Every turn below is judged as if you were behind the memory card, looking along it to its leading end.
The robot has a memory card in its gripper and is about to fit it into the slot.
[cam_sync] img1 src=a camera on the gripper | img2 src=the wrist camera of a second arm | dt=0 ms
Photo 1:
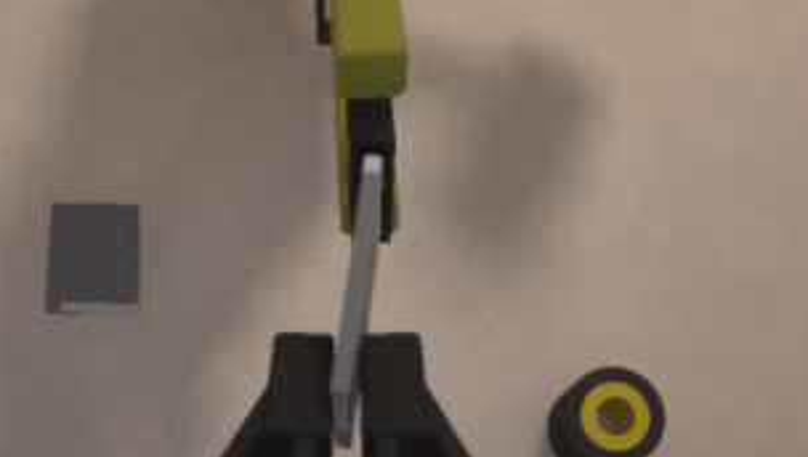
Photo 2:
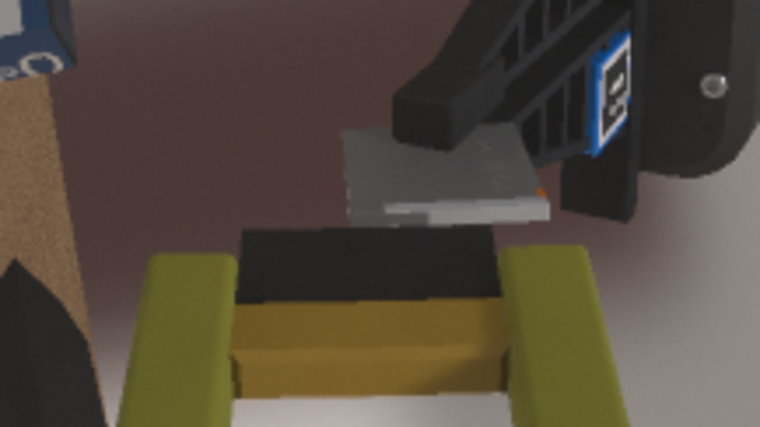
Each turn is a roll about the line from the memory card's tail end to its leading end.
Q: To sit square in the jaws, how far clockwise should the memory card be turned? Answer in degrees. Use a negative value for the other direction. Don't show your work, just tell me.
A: 0
